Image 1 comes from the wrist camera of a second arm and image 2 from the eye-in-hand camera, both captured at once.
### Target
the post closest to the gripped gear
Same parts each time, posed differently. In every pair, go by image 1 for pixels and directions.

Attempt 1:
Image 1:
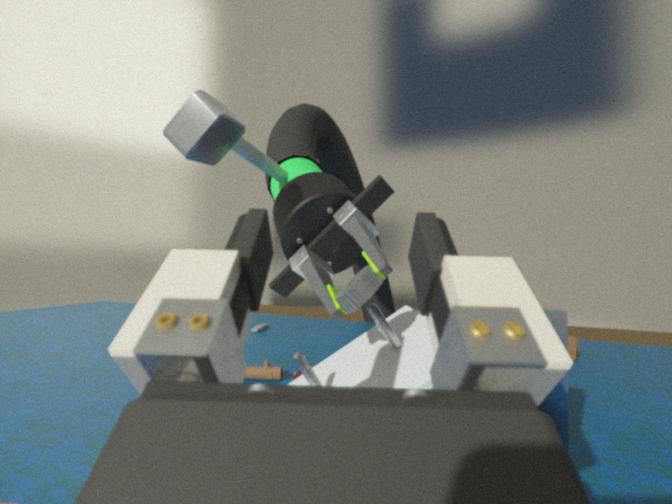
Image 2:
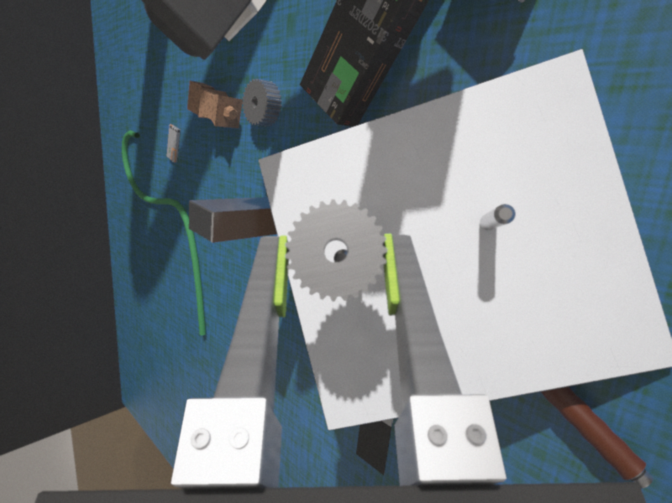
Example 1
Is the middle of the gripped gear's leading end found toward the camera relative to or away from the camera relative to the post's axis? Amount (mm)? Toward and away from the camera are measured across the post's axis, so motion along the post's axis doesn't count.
toward, 2 mm
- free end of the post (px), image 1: (370, 304)
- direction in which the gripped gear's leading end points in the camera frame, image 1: [0.70, 0.71, 0.02]
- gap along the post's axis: 7 mm

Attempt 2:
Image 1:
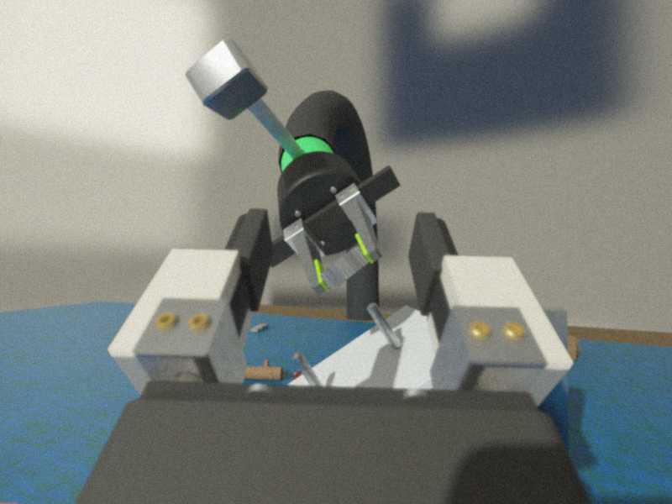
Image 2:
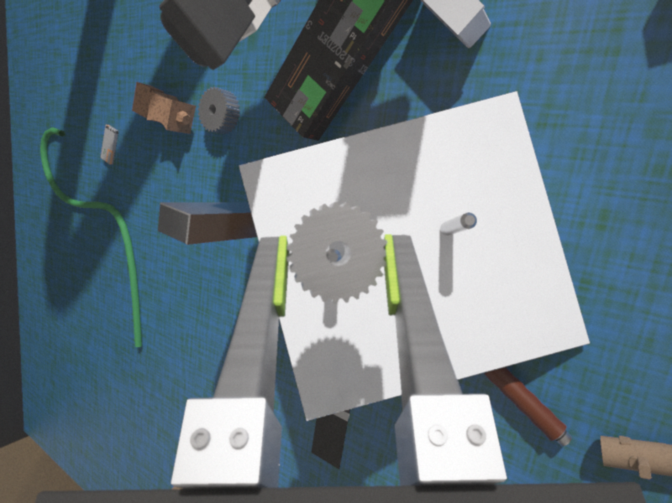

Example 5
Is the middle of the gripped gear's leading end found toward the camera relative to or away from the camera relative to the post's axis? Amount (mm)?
toward, 1 mm

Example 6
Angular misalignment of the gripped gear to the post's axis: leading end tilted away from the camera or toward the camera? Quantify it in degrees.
toward, 7°
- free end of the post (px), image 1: (370, 304)
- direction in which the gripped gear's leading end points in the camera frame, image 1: [0.62, 0.78, -0.10]
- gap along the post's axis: 22 mm
